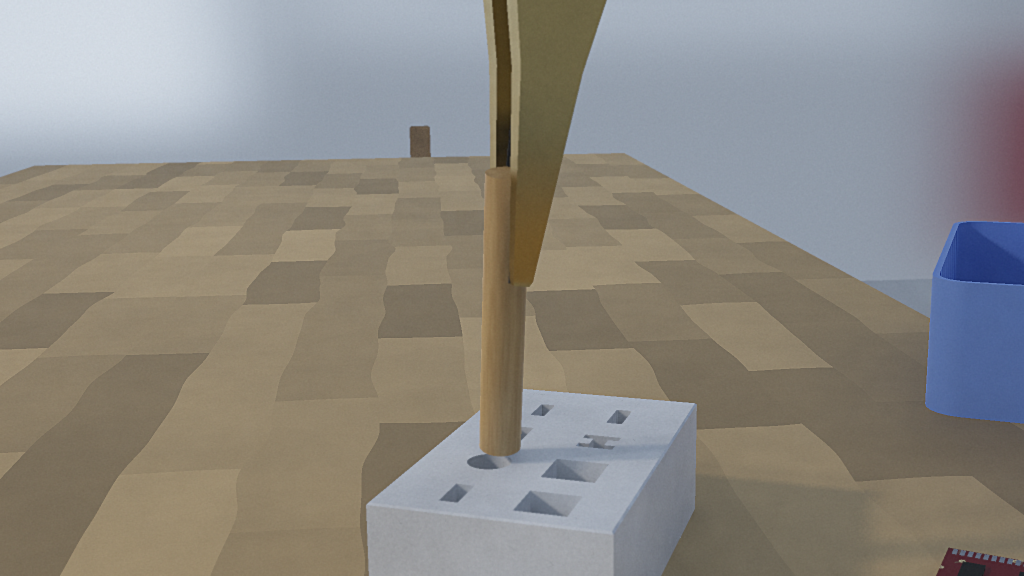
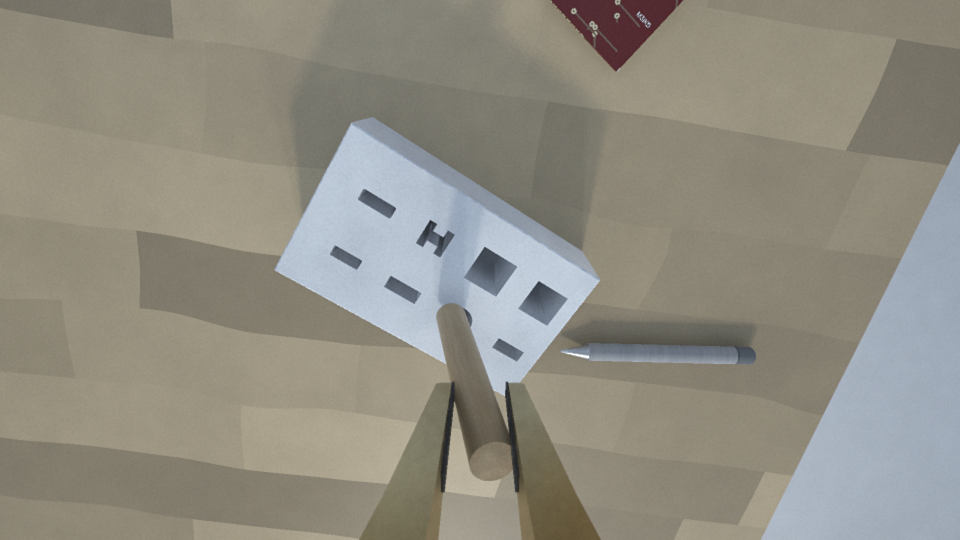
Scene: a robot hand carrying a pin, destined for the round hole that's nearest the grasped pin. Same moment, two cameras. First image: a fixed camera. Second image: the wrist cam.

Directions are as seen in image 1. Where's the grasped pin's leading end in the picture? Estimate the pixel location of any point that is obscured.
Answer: (500, 446)
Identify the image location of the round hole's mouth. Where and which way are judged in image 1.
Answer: (489, 461)
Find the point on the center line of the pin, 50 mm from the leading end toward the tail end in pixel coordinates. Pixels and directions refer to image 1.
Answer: (505, 267)
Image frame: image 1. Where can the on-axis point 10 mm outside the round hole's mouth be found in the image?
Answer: (488, 424)
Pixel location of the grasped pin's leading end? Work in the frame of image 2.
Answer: (450, 316)
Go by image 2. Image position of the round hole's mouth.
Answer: (456, 320)
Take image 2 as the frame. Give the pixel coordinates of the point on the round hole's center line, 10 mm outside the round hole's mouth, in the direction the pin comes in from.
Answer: (455, 333)
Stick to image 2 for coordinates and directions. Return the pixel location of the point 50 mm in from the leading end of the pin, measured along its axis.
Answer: (474, 397)
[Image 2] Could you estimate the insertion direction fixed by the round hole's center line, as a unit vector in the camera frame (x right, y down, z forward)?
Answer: [0.00, -0.35, 0.94]
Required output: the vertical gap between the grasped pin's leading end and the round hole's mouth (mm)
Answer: 3.3 mm
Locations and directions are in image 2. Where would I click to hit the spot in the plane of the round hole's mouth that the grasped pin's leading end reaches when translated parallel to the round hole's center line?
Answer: (451, 312)
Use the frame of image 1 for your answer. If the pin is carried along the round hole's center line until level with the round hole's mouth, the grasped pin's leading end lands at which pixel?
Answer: (500, 457)
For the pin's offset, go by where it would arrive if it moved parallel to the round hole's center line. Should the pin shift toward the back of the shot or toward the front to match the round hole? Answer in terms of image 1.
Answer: Toward the front
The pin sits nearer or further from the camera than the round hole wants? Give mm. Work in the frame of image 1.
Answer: Further, 2.6 mm.
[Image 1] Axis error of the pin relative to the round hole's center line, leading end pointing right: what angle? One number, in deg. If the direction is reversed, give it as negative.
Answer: -2
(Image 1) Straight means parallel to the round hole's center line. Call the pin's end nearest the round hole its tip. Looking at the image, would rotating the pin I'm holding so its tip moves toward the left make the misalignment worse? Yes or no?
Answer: Yes
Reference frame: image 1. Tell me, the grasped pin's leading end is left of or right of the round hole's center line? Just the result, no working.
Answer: Right
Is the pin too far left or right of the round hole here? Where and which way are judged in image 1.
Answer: right
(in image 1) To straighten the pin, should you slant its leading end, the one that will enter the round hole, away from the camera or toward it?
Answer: toward
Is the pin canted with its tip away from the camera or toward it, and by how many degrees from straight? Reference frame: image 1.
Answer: Tip away from the camera, 10°
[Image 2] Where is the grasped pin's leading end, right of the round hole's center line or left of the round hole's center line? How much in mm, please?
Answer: Left, 2.3 mm
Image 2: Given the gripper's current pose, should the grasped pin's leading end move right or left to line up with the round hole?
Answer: Right
